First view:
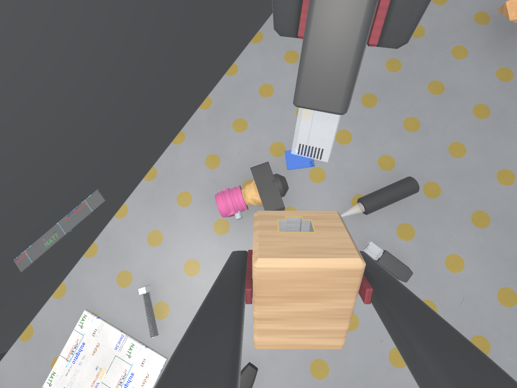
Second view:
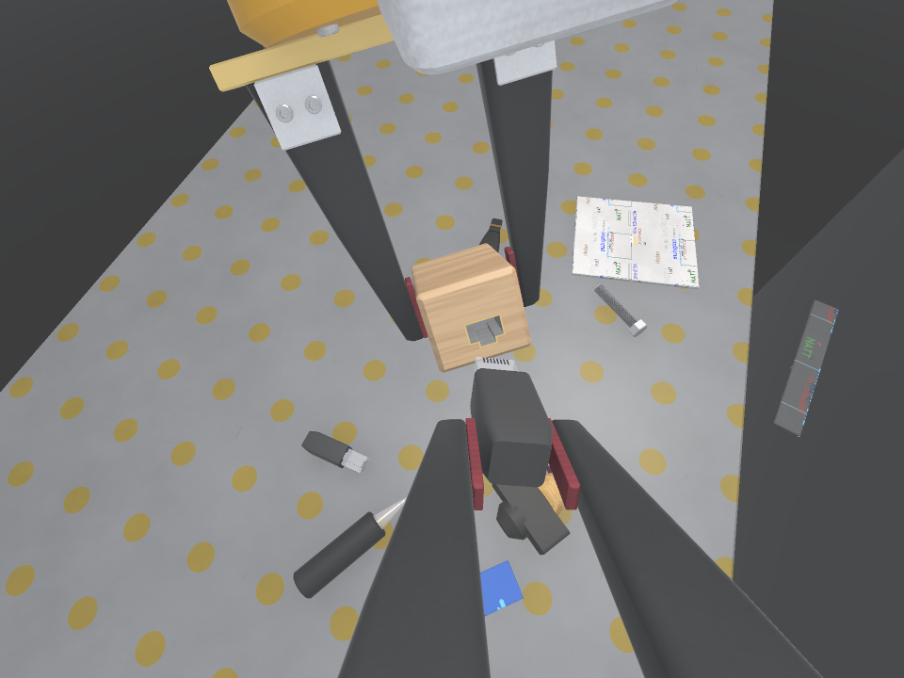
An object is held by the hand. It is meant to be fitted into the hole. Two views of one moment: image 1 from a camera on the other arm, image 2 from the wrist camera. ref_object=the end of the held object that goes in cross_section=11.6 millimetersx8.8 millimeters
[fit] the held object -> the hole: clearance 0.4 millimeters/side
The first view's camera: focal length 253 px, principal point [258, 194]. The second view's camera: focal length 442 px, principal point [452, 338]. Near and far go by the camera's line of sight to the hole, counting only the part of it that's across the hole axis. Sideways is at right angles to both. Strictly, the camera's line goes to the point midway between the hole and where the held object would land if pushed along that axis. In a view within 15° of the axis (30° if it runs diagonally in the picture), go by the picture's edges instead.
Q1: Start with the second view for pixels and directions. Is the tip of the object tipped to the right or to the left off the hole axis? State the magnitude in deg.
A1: Right, 5°
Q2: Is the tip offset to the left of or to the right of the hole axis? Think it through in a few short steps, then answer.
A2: Tip at [493, 368], hole at [484, 329]
Gap along the axis ≈ 27.2 mm
Pushed straight in, it lands at [476, 334]
Its miss has a component of 9.1 px to the left
Scale that way ≈ 2.83 px/mm
Offset = 9.1 / 2.83 = 3.2 mm
Final answer: Left
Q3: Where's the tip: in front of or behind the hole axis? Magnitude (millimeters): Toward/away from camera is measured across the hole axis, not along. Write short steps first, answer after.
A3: The second view: tip at [493, 368], hole at [484, 329]
The first view: tip at [310, 154], hole at [295, 225]
Let g be the gap along the axis, d the offset away from the second view's camera, and s the offset to the right in the second view
s ≈ -3.2 mm
In the second view it looks 11.3 mm out along the axis: 0.41 g + 0.91 d + 0.02 s = 11.3
In the first view it looks 23.0 mm out along the axis: 0.82 g + 0.54 d - 0.21 s = 23.0
Solving: g = 27.0 mm, d = 0.3 mm
Final answer: Behind, 0.3 mm
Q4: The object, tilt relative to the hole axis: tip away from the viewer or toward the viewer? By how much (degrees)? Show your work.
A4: If it were straight, the object would be seen about 29° from end-on
It's seen about 25° from end-on
Its rear end leans 29 - 25 = 4° toward the viewer, so its tip points away from the viewer
Final answer: Away, 4°
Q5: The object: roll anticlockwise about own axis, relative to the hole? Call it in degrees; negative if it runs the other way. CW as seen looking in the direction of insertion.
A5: -22
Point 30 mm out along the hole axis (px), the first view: [302, 147]
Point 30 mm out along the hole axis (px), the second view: [505, 367]
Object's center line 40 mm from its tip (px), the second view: [514, 445]
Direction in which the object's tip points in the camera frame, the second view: [-0.02, -0.35, 0.93]
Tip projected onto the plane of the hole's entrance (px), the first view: [303, 224]
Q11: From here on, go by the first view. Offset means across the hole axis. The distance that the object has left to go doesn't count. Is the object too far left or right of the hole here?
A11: right
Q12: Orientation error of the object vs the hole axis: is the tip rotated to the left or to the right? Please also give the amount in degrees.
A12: Left, 6°
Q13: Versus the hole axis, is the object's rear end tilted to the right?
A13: Yes
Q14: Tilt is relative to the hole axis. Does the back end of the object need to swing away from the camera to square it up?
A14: Yes
